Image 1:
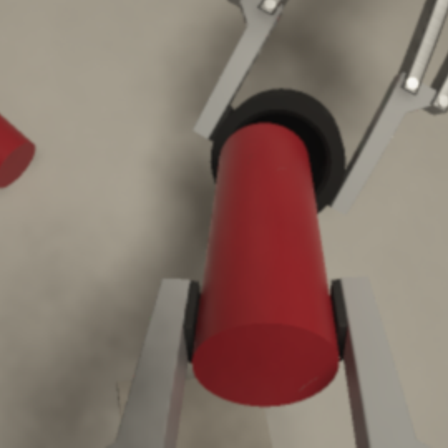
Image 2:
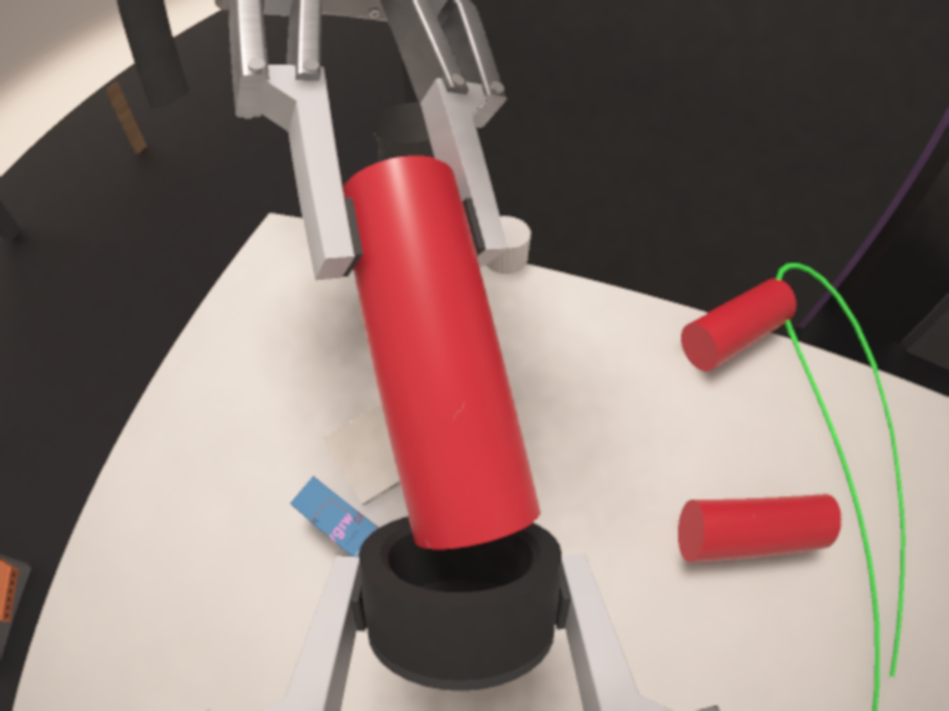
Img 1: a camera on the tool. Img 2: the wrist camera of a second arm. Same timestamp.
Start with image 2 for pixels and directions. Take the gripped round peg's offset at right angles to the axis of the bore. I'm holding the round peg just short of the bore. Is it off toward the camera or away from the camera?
It's off away from the camera.

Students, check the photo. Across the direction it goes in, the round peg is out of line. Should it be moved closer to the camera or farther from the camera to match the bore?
Closer

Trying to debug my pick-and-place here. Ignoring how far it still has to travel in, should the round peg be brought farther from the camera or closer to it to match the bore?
Closer

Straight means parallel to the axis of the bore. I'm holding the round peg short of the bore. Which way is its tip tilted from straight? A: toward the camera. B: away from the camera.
A

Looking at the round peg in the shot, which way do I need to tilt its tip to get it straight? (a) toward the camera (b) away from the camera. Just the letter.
b

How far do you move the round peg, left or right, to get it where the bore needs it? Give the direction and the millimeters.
4.4 mm left

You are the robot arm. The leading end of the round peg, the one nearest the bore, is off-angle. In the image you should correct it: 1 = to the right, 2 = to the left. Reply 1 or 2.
2

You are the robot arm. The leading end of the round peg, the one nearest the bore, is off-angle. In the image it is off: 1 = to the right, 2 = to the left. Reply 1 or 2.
1
